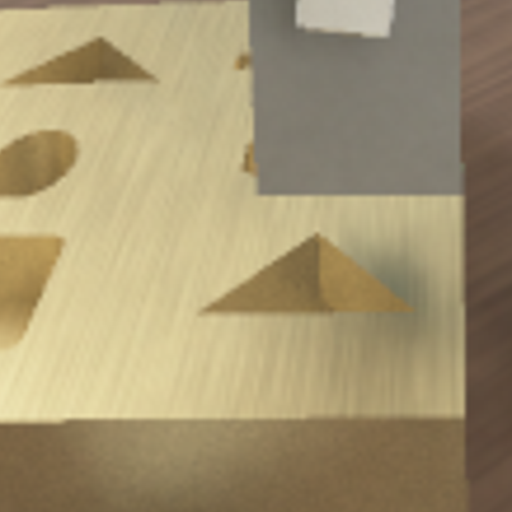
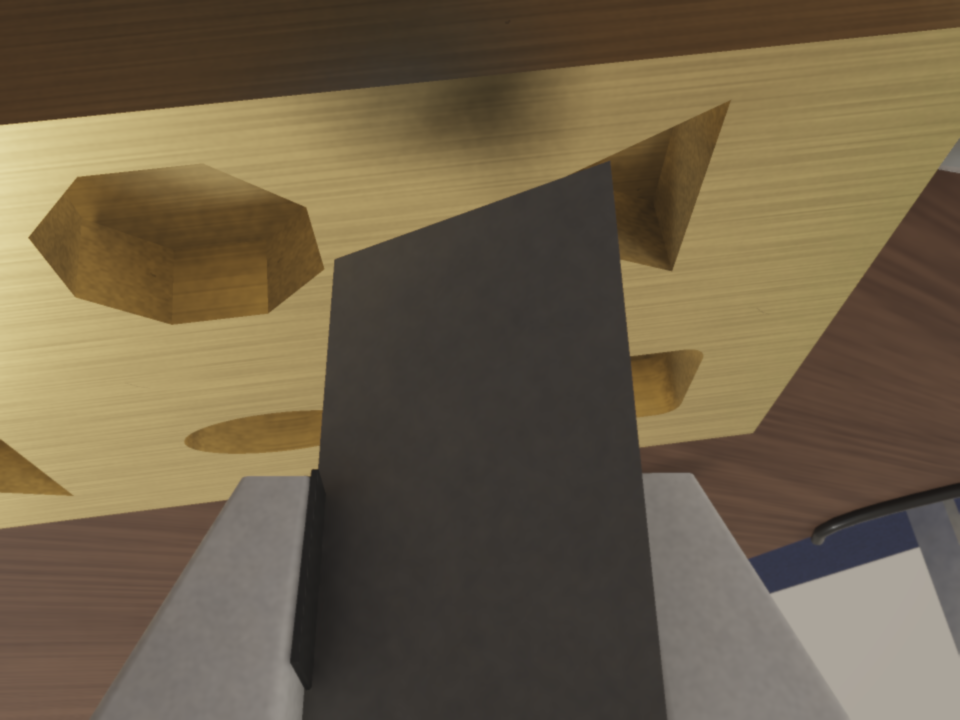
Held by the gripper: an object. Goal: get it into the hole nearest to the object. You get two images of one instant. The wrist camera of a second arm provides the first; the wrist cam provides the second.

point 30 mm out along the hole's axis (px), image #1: (300, 130)
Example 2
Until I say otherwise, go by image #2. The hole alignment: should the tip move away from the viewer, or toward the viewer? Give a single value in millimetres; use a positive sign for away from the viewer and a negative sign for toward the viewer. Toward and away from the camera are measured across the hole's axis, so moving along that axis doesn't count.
12.7
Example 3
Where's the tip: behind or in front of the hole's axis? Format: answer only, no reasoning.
in front
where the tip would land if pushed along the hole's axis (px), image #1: (364, 239)
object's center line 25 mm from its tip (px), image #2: (510, 443)
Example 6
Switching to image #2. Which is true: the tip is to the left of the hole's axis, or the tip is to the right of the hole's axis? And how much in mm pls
16.5 mm left
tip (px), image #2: (504, 258)
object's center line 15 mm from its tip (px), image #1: (360, 100)
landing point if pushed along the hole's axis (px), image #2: (490, 179)
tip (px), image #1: (362, 178)
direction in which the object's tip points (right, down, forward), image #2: [-0.01, -0.89, 0.46]
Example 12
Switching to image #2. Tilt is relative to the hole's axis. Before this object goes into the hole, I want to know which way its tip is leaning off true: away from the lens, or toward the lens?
Away from the lens
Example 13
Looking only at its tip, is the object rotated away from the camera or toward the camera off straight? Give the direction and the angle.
Away from the camera, 2°
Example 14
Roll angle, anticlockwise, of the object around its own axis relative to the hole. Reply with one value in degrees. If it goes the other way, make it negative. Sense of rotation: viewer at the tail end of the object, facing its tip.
-1
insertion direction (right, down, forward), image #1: [0.02, 0.87, 0.50]
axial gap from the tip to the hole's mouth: 12.6 mm
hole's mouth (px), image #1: (309, 284)
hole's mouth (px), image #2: (620, 205)
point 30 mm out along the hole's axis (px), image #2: (668, 395)
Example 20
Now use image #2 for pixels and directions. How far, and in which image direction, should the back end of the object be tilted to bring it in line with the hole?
7° to the right
